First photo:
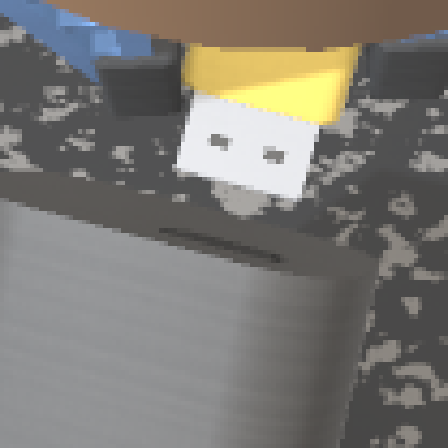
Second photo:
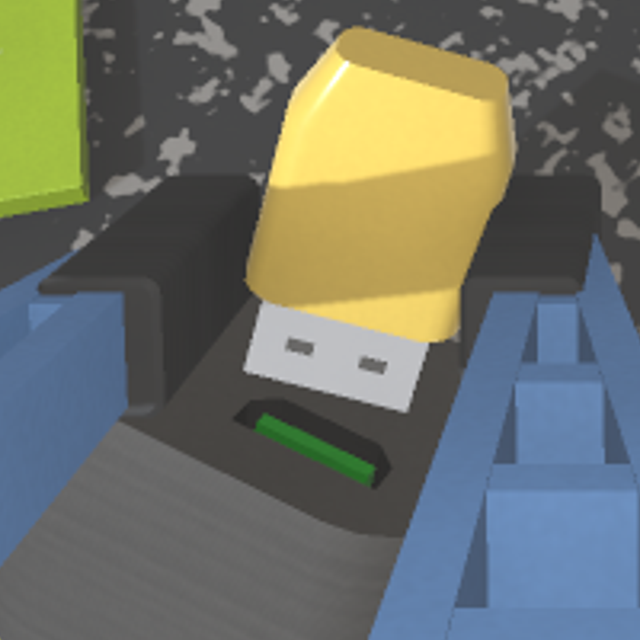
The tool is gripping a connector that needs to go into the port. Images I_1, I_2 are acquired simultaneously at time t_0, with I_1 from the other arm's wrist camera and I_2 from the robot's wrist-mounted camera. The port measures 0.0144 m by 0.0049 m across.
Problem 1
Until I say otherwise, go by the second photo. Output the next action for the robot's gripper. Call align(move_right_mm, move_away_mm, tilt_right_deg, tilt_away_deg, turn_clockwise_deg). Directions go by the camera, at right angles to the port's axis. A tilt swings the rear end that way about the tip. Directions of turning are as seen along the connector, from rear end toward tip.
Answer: align(0.0, 0.0, -4, 1, 20)
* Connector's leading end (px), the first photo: (236, 182)
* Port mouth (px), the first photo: (223, 244)
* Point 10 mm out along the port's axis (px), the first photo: (242, 155)
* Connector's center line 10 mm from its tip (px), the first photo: (260, 94)
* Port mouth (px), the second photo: (317, 437)
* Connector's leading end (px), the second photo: (330, 376)
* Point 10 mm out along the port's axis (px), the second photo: (336, 348)
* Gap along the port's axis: 7.0 mm
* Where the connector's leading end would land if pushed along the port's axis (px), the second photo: (317, 437)
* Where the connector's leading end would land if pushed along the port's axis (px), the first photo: (223, 244)

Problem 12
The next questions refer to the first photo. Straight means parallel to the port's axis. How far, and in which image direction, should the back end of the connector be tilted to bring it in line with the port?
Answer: 4° to the left

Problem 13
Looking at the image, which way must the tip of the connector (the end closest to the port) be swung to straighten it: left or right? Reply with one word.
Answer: right
